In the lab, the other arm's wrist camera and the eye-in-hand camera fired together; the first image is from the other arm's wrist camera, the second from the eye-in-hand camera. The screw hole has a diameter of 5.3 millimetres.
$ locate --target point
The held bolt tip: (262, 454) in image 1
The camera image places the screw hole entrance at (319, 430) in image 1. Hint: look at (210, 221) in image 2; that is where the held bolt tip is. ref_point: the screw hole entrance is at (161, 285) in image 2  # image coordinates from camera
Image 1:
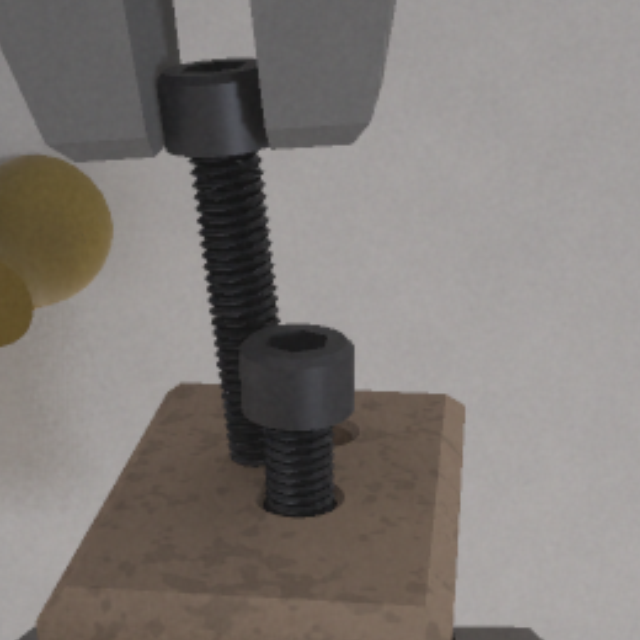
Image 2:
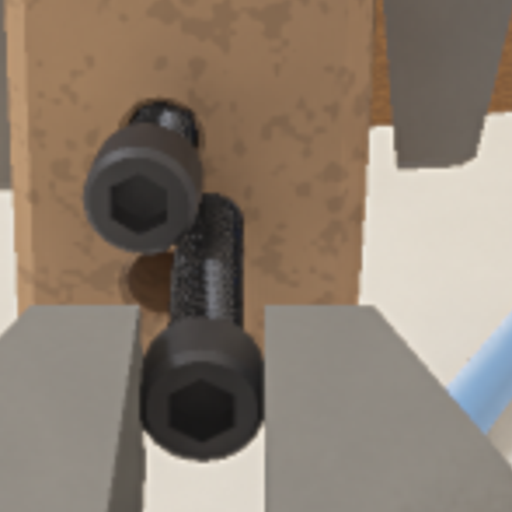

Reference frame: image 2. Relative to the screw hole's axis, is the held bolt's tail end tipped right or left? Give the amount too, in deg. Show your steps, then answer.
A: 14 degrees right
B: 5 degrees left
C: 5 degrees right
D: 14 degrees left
Leading end at (210, 221)
20 mm back along its center line: (204, 351)
If it were straight, that would be at (178, 350)
The difference has a component of 25.9 px right
At about 15.74 px/mm, that's 25.9 / 15.74 = 1.6 mm
Its tail end leans asin(1.6 / 20) = 5° that way, so its leading end points left
Answer: C

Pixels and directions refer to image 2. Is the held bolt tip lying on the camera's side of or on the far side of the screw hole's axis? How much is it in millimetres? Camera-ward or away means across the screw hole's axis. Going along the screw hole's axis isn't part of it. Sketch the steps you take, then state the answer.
Image 2: leading end at (210, 221), screw hole at (161, 285)
Image 1: leading end at (262, 454), screw hole at (319, 430)
Let g be the gap along the axis, d the offset away from image 2's camera, and s the offset to the right in image 2
s ≈ 2.3 mm
In image 2 it looks -5.4 mm out along the axis: 0.45 g + 0.89 d - 0.02 s = -5.4
In image 1 it looks -1.7 mm out along the axis: 0.91 g + 0.38 d + 0.14 s = -1.7
Solving: g = 0.4 mm, d = -6.2 mm
Answer: Camera's side, 6.2 mm
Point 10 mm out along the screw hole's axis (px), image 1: (318, 308)
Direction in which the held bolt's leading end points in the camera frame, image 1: [0.08, 0.85, 0.51]
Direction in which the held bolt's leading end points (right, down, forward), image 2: [0.00, -0.45, 0.89]
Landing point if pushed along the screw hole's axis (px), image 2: (211, 220)
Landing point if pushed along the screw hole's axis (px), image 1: (262, 458)

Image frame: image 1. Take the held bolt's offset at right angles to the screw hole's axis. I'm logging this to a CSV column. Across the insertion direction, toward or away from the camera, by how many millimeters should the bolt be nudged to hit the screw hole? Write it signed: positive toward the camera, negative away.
-4.9

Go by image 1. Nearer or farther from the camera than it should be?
nearer

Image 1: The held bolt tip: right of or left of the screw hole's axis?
Left

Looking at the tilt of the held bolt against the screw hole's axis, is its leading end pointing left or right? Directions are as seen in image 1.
Right

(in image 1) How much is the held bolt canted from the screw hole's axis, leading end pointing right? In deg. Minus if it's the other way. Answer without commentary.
5
